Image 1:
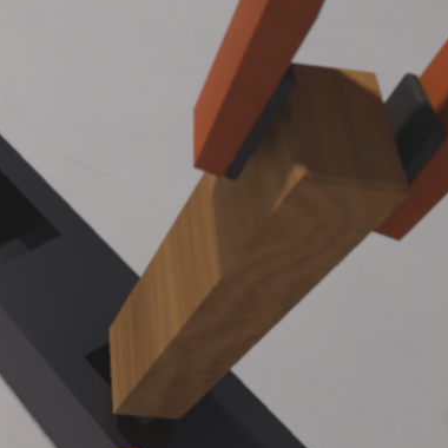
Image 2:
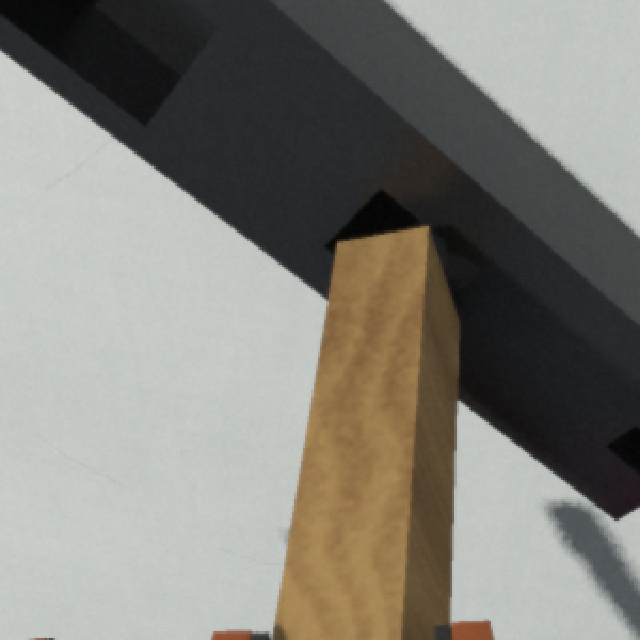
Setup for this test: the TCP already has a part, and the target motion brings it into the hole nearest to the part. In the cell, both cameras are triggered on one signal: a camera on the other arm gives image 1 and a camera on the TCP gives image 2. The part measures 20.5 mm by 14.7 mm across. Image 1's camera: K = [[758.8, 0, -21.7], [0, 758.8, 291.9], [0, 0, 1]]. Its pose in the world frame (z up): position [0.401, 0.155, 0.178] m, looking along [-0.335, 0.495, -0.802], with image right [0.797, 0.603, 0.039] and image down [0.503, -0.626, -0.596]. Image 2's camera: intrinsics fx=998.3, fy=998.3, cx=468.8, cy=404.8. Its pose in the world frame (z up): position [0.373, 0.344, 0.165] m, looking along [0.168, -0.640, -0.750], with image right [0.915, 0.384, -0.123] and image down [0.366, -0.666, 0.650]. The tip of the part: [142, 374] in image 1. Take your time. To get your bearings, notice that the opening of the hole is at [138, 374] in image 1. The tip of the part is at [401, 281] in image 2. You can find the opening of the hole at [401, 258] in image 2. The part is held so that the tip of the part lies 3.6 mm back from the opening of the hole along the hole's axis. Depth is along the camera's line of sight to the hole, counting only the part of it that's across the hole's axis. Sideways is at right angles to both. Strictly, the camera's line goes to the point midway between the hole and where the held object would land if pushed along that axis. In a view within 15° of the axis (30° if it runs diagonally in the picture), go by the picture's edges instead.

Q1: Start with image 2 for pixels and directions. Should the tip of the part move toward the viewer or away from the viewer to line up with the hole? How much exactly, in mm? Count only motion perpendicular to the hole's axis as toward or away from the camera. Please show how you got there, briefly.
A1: Image 2: tip at [401, 281], hole at [401, 258]
Image 1: tip at [142, 374], hole at [138, 374]
Let g be the gap along the axis, d the offset away from image 2's camera, and s the offset to the right in image 2
s ≈ 1.0 mm
In image 2 it looks 3.4 mm out along the axis: 0.56 g + 0.83 d = 3.4
In image 1 it looks 0.4 mm out along the axis: 0.55 g - 0.83 d - 0.09 s = 0.4
Solving: g = 3.5 mm, d = 1.7 mm
Answer: Toward, 1.7 mm

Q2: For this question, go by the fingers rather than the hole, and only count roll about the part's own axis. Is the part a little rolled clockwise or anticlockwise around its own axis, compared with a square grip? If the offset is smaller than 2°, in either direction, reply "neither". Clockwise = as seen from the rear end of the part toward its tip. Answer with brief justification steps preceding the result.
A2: Across its tip, its midline runs from [362, 287] to [440, 274]
Square in the fingers, that would run from [360, 280] to [441, 282]
So it's rolled about 14° anticlockwise
Answer: Anticlockwise

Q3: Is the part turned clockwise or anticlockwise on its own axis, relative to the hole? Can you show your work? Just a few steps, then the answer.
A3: Across its tip, its midline runs from [362, 287] to [440, 274]
Matched to the hole, that would run from [376, 303] to [427, 257]
So it's rolled about 35° clockwise
Answer: Clockwise

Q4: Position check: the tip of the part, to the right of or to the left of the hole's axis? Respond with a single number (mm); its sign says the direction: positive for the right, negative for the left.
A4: 1.0

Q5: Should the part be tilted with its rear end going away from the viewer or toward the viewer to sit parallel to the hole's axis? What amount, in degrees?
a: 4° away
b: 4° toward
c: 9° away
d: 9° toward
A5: b

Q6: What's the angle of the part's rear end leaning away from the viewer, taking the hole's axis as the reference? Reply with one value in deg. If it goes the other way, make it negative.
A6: 4

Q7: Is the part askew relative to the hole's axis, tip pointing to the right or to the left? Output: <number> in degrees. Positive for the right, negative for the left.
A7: -8
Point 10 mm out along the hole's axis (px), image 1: [147, 351]
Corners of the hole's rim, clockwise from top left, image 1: [83, 356], [133, 327], [194, 392], [143, 425]
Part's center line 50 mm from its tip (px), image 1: [233, 257]
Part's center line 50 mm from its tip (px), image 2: [377, 533]
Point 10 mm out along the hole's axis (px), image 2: [390, 293]
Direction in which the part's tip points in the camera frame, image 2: [0.01, -0.73, 0.68]
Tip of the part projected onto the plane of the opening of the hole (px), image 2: [404, 269]
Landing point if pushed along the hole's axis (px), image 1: [139, 382]
